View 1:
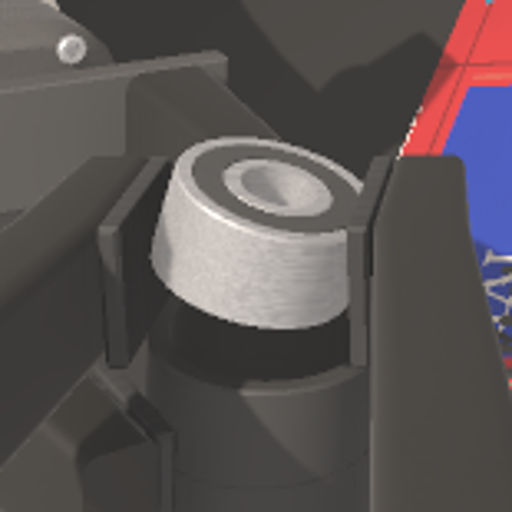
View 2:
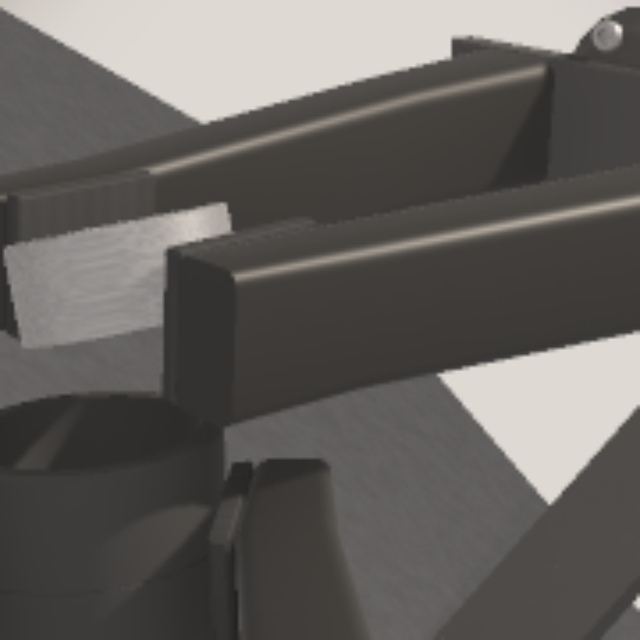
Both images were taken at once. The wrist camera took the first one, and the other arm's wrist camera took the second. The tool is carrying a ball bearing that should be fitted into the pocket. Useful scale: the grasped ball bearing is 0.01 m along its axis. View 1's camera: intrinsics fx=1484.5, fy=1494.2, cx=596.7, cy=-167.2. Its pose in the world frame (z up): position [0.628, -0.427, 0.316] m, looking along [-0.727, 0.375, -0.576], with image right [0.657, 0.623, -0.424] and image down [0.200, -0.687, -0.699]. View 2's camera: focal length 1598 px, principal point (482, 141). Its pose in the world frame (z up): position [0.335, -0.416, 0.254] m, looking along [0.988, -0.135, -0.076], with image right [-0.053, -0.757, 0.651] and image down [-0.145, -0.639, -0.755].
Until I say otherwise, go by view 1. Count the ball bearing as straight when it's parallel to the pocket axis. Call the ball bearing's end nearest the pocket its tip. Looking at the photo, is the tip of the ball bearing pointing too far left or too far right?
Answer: It's pointing too far left.
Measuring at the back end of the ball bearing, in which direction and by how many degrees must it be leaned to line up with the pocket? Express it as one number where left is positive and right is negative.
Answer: +13°
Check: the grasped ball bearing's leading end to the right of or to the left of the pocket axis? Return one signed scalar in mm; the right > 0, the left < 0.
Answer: -2.4
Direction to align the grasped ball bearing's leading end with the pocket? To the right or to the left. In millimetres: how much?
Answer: 2.4 mm right
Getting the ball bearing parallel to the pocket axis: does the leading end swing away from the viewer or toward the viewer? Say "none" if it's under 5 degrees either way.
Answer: none
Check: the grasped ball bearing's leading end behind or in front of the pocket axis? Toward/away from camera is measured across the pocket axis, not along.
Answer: In front
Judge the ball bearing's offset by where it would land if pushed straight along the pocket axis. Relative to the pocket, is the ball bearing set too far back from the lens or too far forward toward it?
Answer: Too far forward toward the lens, 5.5 mm.
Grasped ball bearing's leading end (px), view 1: (253, 268)
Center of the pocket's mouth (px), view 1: (270, 326)
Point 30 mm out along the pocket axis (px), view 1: (287, 77)
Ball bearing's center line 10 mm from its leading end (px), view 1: (278, 187)
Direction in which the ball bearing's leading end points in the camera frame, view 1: [-0.32, 0.93, 0.17]
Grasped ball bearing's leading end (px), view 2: (135, 322)
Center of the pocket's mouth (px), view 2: (85, 430)
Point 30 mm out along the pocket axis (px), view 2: (68, 132)
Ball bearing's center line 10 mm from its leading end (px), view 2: (116, 225)
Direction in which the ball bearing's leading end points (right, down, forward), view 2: [0.20, 0.98, 0.00]
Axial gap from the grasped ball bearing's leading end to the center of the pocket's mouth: 10.0 mm
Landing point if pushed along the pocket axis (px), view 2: (140, 417)
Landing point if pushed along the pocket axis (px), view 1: (247, 352)
